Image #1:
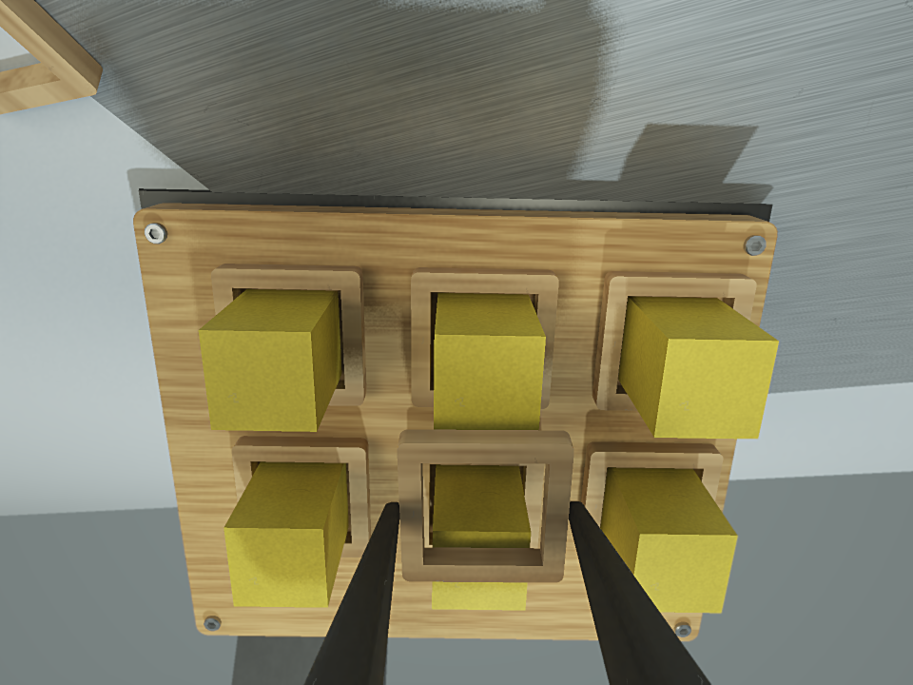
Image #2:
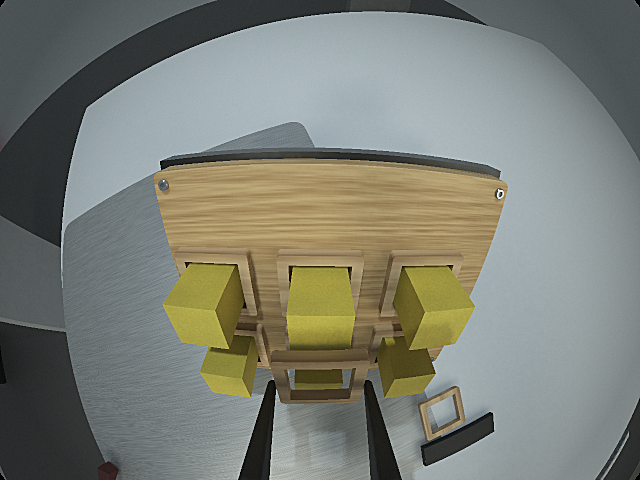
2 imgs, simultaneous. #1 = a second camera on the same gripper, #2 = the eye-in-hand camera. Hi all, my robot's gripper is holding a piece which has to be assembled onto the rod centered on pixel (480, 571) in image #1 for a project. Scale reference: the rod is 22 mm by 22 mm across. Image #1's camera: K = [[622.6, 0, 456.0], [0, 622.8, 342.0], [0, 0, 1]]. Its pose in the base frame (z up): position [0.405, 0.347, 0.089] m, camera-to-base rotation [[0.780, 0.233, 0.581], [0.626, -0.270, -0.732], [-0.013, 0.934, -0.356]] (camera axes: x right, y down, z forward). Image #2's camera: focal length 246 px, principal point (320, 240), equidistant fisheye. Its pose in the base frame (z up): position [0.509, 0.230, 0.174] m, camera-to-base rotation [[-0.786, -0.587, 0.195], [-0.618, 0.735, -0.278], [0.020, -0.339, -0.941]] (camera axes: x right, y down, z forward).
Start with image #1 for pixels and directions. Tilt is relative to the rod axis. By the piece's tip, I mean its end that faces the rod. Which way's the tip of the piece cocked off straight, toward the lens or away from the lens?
Toward

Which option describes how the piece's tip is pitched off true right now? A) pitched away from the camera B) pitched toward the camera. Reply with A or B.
B

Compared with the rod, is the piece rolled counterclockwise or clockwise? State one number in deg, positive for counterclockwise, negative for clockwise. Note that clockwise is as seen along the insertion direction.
1

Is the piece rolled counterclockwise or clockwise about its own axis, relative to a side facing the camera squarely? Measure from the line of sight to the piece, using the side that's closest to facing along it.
clockwise

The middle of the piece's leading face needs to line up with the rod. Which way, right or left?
left

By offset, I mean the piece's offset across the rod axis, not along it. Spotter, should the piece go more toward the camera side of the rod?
No

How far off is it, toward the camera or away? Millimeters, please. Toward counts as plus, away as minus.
+21.4 mm
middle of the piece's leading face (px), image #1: (483, 500)
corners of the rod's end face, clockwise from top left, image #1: (432, 530), (531, 532), (525, 610), (431, 609)
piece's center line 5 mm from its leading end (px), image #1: (483, 515)
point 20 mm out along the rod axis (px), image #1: (484, 641)
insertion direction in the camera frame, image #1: [0.00, -0.34, 0.94]
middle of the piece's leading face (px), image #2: (319, 375)
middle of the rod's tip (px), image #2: (320, 337)
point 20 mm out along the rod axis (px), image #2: (320, 387)
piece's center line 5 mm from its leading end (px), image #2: (320, 385)
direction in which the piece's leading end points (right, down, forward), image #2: [-0.02, -0.45, 0.89]
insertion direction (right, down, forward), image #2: [-0.01, -0.49, 0.87]
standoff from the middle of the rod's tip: 3.2 mm
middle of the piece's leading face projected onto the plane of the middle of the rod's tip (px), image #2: (319, 368)
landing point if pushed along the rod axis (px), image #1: (482, 491)

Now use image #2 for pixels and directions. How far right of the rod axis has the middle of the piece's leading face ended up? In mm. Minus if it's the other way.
-0.3

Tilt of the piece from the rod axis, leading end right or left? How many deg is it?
left, 1°
